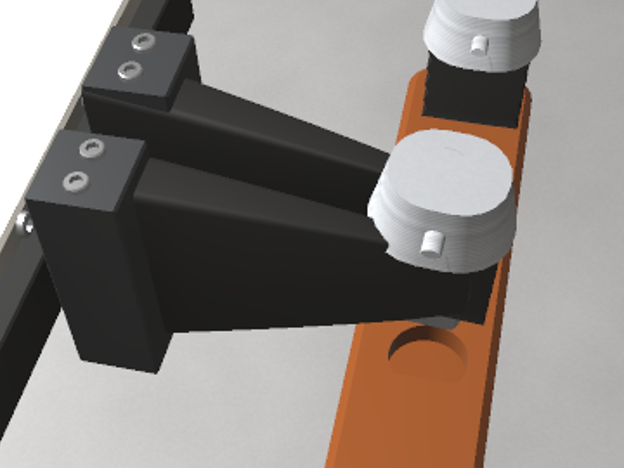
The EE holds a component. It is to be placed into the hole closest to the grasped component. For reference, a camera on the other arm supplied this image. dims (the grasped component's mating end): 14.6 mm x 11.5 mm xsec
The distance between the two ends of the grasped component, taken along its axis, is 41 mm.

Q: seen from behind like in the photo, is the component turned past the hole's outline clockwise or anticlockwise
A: clockwise

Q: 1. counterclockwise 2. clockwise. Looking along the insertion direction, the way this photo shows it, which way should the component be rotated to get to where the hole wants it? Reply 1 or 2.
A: 1

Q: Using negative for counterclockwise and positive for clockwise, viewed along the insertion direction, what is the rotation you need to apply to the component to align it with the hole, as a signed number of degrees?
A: -3°

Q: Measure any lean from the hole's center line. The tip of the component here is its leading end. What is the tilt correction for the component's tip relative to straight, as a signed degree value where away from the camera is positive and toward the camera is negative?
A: -2°

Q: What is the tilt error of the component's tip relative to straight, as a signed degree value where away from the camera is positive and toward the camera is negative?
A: +2°

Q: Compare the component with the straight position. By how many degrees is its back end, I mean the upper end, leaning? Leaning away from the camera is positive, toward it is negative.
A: -2°

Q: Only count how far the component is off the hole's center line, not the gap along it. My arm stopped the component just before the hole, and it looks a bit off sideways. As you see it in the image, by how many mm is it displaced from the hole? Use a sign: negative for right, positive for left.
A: +2 mm

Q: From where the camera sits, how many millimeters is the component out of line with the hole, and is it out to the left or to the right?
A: 2 mm, to the left
